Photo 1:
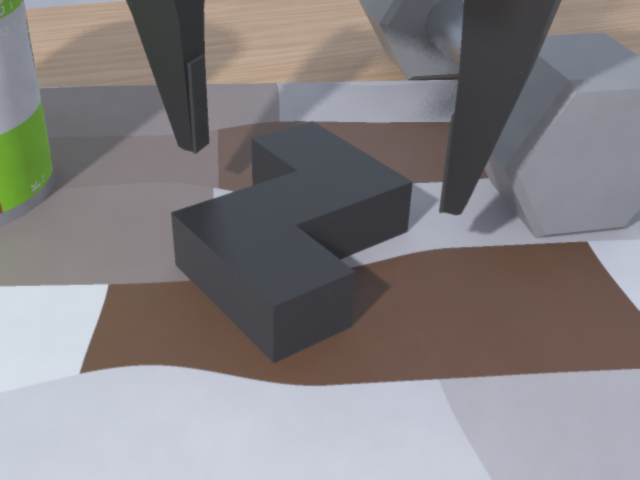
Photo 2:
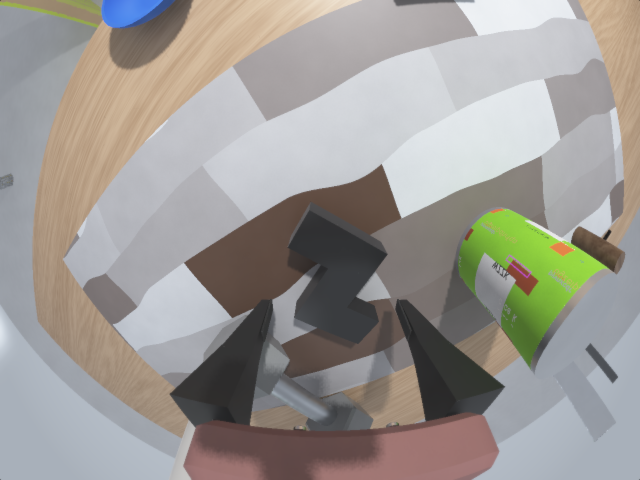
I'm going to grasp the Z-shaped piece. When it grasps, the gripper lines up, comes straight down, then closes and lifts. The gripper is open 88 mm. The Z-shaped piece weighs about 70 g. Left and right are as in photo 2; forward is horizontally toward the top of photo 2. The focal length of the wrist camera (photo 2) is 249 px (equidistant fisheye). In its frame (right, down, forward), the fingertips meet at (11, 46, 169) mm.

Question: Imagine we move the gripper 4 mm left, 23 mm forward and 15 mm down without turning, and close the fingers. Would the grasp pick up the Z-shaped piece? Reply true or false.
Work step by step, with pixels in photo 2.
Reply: Open fingertips: (267, 265) and (390, 266)
Their height above the table: 7 mm
Way in: clear.
The fingers overlap it by 13 mm from their tips.
Width at the pads: 33 mm
Once gripped, the pads press on it about 15° from head-on.
Weight: about 70 g
Center of mass: (337, 281), 12 mm horizontally from the middle of where it's gripped
The pads can hold that.
Answer: true

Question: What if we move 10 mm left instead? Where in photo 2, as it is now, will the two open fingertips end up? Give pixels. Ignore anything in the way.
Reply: (259, 303) and (382, 304)

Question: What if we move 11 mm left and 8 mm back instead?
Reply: (259, 312) and (379, 313)
